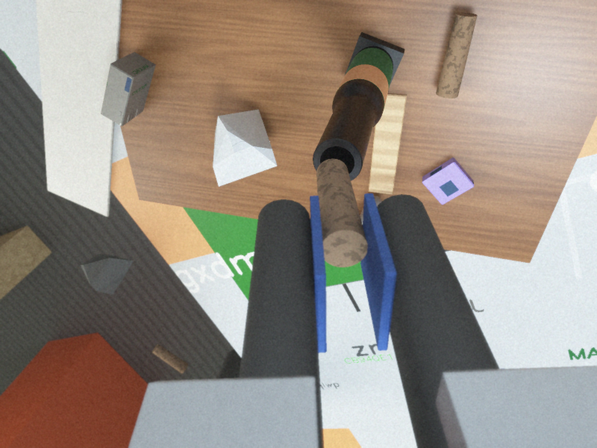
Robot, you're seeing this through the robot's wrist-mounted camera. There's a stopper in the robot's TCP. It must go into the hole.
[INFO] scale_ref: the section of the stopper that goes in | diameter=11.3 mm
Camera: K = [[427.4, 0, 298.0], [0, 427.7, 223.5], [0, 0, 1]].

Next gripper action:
Tilt the stopper's back end 14 degrees left and 6 degrees farther from the camera, pivoting on its tip. Shift the stopper 0.9 mm farther from the camera. Then guide it straight in.
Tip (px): [332, 172]
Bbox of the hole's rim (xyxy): [320, 146, 354, 177]
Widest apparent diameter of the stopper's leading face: 31 px
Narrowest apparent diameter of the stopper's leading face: 27 px
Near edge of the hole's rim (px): [342, 147]
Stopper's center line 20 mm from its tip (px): [337, 205]
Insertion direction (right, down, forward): [0.24, -0.58, 0.78]
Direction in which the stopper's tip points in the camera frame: [-0.01, -0.57, 0.82]
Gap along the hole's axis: 9.4 mm
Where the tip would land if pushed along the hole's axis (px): [337, 159]
